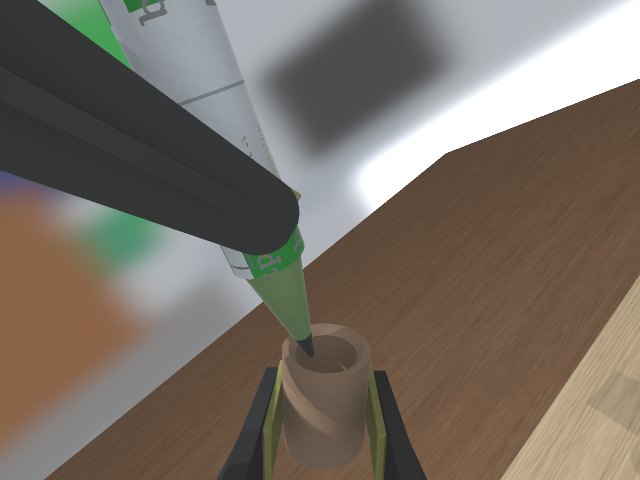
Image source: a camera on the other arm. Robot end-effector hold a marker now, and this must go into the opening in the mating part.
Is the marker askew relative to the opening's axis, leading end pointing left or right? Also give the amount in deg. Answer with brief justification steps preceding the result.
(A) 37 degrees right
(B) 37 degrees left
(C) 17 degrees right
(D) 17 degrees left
Leading end at (311, 354)
50 mm back along its center line: (235, 178)
If it were straight, that would be at (312, 159)
The difference has a component of 72.7 px left
At about 4.86 px/mm, that's 72.7 / 4.86 = 15.0 mm
Its back end leans asin(15.0 / 50) = 17° that way, so its leading end points right
Final answer: C
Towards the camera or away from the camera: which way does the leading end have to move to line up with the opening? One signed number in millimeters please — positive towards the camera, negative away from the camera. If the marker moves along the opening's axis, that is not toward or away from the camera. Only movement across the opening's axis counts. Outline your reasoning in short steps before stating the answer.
Leading end at (311, 354), opening at (326, 347)
Gap along the axis ≈ 1.9 mm
Pushed straight in, it lands at (311, 360)
Its miss has a component of 13.4 px towards the camera
Scale that way ≈ 2.33 px/mm
Offset = 13.4 / 2.33 = 5.8 mm
Final answer: -5.8
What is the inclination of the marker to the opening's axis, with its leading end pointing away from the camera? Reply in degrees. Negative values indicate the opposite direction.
+10
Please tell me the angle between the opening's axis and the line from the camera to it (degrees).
54 degrees
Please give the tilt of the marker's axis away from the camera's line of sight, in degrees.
47 degrees
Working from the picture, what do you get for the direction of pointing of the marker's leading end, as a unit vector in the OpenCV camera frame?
[0.29, 0.84, 0.46]
